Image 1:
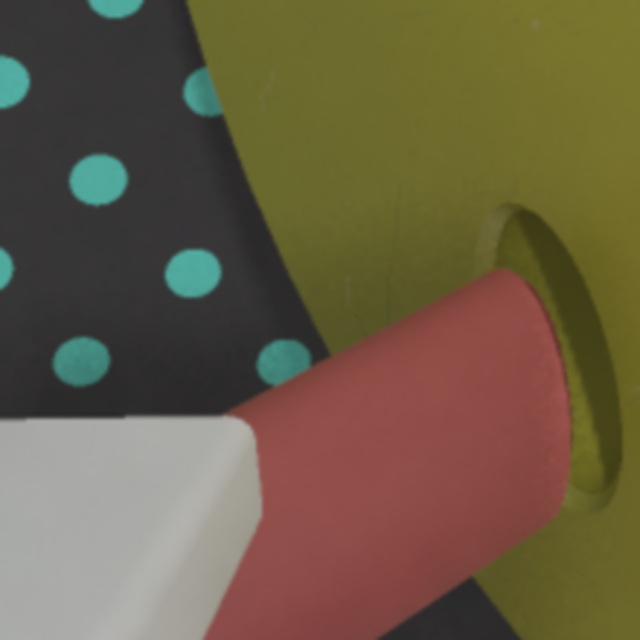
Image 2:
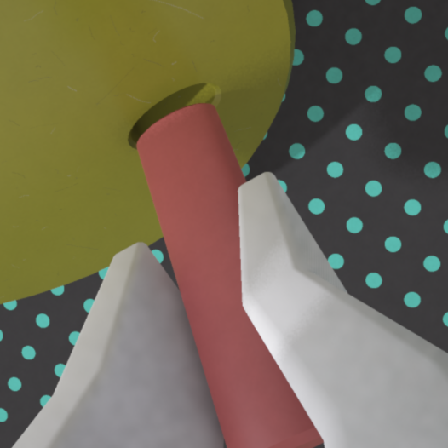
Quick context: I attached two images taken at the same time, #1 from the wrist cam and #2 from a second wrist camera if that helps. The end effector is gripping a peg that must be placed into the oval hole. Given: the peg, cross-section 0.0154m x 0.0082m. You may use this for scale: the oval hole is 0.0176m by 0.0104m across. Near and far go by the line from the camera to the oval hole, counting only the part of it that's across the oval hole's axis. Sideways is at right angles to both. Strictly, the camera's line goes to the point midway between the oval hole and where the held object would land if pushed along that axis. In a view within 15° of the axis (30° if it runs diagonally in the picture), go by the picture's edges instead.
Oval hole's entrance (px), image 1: [546, 360]
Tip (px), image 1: [532, 390]
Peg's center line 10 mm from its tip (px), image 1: [383, 480]
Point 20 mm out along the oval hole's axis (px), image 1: [230, 560]
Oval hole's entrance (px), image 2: [174, 117]
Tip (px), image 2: [174, 123]
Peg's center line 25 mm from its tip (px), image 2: [219, 249]
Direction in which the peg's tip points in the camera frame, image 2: [-0.32, -0.75, 0.58]
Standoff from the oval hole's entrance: 2.3 mm
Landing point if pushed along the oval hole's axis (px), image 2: [170, 113]
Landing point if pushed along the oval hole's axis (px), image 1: [565, 369]
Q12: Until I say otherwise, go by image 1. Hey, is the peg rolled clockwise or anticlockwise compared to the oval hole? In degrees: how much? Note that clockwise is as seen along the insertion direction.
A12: Clockwise, 3.8 degrees
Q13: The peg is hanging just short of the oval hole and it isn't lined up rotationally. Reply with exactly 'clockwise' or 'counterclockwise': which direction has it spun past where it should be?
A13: clockwise
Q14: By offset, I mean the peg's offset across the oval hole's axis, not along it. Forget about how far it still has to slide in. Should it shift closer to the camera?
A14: No
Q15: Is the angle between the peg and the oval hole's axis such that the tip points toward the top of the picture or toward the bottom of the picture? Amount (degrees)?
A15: Down, 1.5 degrees
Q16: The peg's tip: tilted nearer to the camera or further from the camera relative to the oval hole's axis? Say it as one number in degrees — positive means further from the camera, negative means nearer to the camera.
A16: 3.5
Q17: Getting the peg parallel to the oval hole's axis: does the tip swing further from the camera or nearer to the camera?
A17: Nearer
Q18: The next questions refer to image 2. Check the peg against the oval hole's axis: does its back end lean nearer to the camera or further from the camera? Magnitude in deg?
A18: Nearer, 0.9 degrees
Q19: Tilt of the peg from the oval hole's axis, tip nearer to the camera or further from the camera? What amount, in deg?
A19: Further, 0.9 degrees
